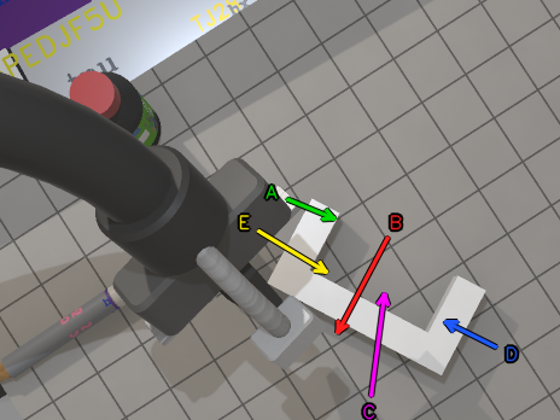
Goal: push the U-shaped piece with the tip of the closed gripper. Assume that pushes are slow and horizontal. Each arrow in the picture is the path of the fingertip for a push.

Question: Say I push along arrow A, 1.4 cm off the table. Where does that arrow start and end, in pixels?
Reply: From (287, 199) to (333, 218)

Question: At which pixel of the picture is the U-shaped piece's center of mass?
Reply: (369, 298)

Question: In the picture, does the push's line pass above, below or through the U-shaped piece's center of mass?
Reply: Above it

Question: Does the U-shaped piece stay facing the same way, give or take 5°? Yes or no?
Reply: No
